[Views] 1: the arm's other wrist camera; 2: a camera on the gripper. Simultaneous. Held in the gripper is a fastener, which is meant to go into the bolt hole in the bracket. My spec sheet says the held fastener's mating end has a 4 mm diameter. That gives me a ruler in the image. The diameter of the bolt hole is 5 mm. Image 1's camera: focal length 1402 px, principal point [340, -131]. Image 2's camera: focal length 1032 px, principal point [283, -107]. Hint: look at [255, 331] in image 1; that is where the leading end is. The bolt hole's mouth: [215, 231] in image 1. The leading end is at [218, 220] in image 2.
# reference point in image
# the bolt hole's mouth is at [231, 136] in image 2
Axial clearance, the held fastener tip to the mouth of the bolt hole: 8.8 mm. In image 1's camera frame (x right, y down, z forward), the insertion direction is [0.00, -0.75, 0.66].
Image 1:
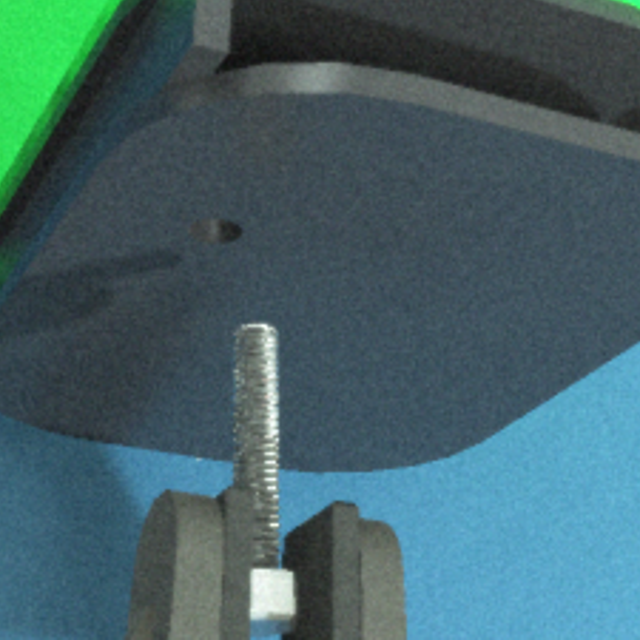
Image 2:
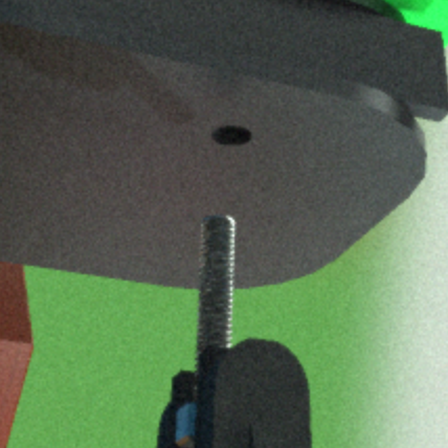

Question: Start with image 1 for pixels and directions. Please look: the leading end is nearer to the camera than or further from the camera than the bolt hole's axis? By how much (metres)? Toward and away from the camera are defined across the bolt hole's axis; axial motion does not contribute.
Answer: 0.0013 m further
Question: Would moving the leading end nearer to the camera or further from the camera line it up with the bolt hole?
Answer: Nearer
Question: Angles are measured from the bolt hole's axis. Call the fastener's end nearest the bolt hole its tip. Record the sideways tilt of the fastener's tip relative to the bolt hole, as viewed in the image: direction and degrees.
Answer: Left, 2.6°
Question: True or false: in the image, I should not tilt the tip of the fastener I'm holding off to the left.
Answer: True
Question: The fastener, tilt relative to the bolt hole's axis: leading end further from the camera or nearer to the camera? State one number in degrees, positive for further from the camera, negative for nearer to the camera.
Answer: 0.4
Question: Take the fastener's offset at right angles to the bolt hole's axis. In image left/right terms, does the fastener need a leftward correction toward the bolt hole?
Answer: Yes
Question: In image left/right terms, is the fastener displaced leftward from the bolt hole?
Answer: No
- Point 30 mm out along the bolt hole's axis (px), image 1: [192, 590]
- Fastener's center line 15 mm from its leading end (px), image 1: [255, 511]
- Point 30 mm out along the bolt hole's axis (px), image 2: [221, 407]
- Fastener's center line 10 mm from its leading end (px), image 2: [215, 309]
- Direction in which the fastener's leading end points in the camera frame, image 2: [0.00, -0.78, 0.62]
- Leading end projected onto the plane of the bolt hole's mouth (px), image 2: [221, 151]
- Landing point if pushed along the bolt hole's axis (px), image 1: [259, 239]
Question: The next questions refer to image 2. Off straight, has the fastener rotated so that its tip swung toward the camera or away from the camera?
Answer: Toward the camera
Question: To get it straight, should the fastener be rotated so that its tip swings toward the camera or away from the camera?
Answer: Away from the camera
